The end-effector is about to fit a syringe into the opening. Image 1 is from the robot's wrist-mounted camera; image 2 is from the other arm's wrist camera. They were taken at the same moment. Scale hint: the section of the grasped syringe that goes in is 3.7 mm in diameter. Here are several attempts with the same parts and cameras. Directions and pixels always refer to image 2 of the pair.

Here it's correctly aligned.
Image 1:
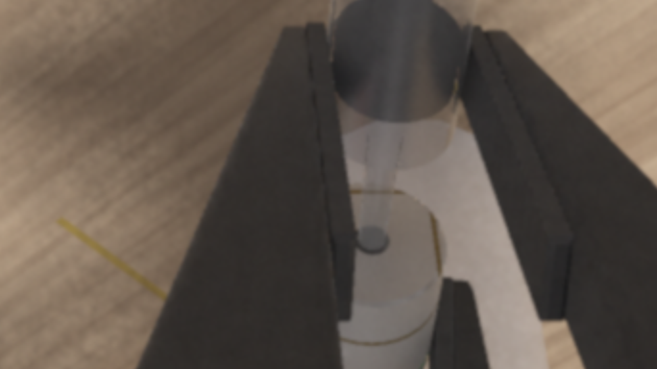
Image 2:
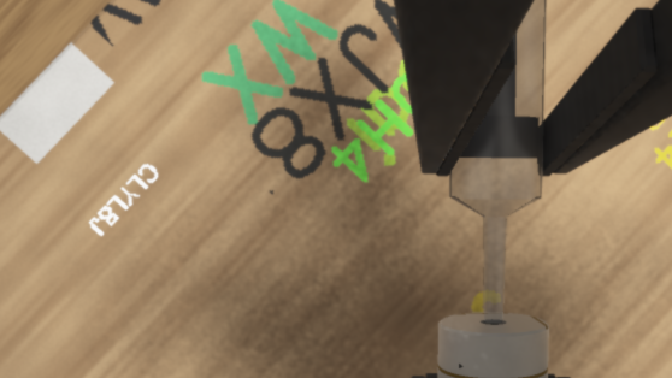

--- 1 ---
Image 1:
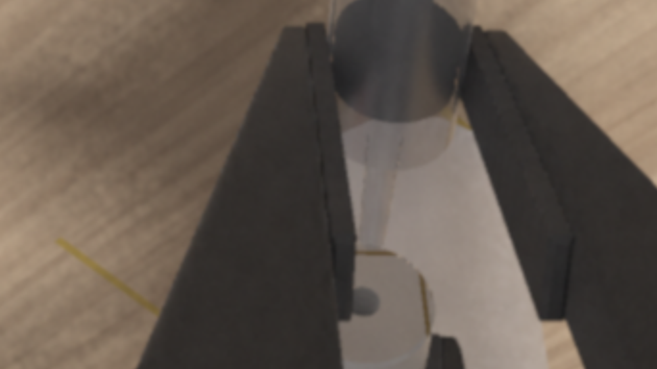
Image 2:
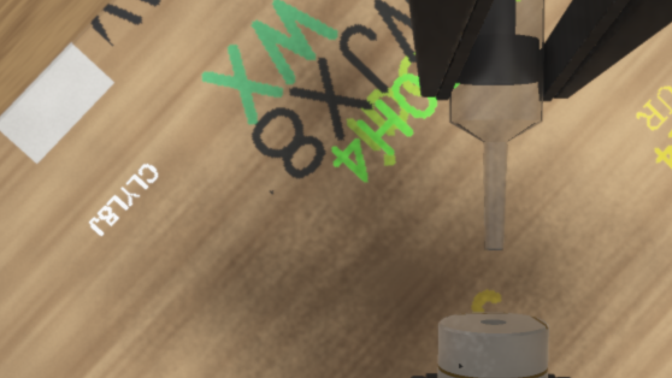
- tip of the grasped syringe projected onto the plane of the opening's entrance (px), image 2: (493, 322)
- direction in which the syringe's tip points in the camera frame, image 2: [0.00, 0.99, 0.14]
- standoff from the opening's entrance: 11.5 mm

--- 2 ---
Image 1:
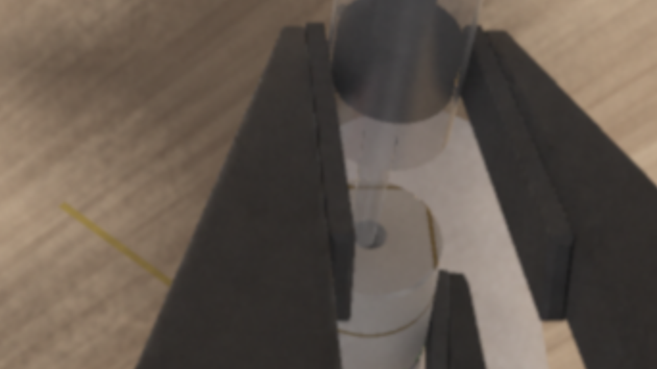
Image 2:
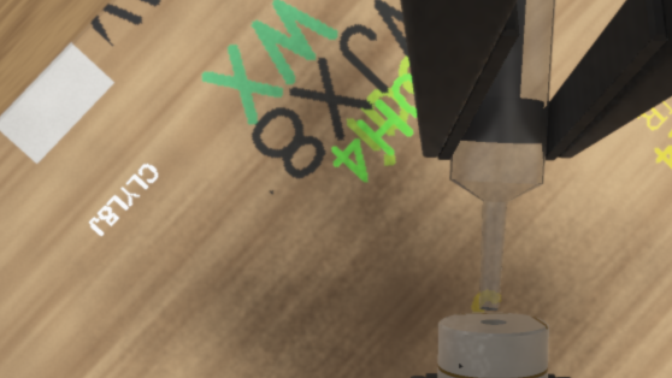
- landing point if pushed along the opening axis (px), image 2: (488, 325)
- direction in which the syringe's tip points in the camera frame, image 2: [-0.05, 0.99, 0.13]
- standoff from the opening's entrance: 2.6 mm
